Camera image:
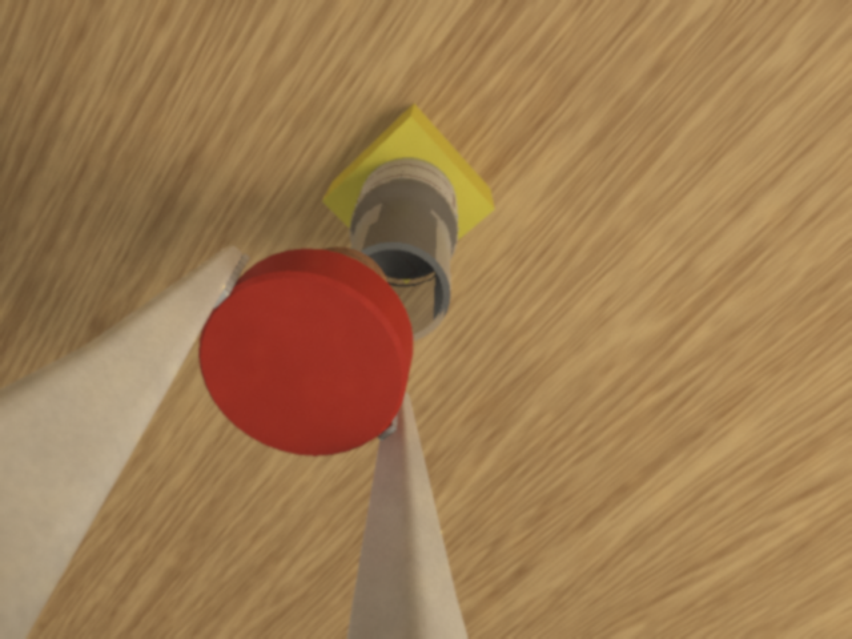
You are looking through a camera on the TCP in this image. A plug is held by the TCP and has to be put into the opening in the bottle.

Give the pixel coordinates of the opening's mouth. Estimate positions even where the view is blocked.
(394, 294)

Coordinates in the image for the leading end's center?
(341, 292)

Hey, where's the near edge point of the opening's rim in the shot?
(405, 250)

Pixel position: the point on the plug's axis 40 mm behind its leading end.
(302, 369)

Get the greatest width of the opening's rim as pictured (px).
98 px

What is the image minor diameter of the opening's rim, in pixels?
87 px

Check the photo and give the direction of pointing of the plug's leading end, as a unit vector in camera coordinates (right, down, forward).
[0.08, -0.42, 0.90]

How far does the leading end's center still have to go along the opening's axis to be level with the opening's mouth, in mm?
33 mm

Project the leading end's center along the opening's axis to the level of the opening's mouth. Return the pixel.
(356, 245)

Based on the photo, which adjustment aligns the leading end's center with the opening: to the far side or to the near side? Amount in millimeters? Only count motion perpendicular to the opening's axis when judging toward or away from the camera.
Far side, 13 mm

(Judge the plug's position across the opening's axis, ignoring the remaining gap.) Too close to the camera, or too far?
Too close.

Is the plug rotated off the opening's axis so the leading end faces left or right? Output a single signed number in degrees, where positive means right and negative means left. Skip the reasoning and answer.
+3.6

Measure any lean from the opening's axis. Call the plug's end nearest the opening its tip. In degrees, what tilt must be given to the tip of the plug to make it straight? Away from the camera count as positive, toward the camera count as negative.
-2.3°

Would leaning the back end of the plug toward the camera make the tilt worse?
Yes

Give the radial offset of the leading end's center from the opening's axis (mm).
20 mm
